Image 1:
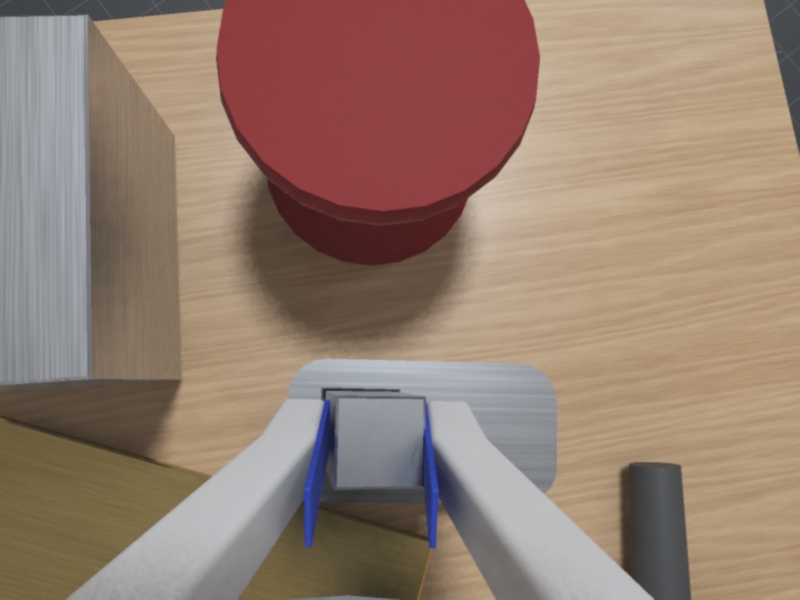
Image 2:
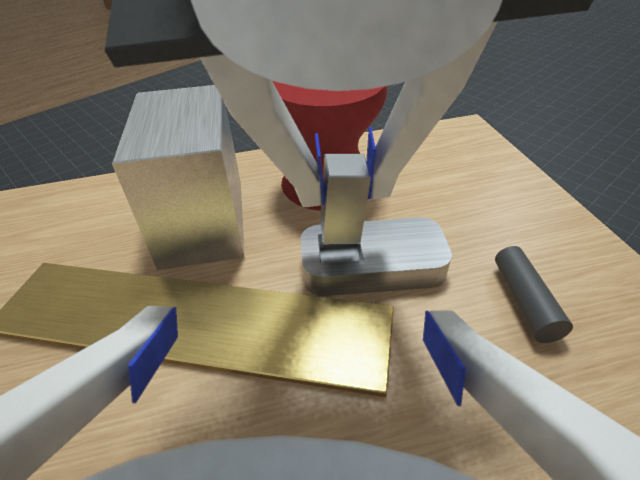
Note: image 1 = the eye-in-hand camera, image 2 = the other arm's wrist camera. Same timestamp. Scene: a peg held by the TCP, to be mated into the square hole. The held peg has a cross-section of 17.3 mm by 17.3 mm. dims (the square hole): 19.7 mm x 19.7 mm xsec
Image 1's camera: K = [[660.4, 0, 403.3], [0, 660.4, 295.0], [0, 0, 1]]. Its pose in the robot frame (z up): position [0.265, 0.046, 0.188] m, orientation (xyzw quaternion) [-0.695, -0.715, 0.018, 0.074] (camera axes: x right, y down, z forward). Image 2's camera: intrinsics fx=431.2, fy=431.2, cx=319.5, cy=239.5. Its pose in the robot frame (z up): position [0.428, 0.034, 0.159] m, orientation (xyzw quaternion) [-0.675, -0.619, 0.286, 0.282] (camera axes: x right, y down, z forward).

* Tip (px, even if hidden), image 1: [360, 427]
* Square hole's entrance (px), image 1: [359, 428]
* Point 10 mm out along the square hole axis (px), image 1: [360, 431]
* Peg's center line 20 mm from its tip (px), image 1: [369, 434]
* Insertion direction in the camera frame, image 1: [-0.08, 0.13, 0.99]
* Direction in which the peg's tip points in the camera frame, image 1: [-0.17, 0.12, 0.98]
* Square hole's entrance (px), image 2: [339, 246]
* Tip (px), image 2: [339, 232]
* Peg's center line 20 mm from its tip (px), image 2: [343, 198]
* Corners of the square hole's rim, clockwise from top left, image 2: [318, 234], [357, 231], [363, 259], [321, 262]
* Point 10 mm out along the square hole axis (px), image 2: [339, 231]
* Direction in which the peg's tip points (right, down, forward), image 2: [-0.05, 0.73, 0.68]
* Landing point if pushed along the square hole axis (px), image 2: [339, 245]
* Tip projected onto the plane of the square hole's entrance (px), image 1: [359, 424]

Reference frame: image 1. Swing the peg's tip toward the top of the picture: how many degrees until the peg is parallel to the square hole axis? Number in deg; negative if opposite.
-1

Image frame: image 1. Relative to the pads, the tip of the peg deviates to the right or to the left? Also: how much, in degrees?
Left, 8°

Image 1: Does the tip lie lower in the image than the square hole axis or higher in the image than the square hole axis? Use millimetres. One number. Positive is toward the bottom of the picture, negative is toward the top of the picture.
-1

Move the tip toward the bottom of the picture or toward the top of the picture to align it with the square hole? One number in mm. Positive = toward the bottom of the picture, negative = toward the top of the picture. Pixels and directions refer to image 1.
1

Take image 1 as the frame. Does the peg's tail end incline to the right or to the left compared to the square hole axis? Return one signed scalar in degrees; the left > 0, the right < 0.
-5

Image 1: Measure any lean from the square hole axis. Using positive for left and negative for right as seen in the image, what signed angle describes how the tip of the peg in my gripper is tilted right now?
5°
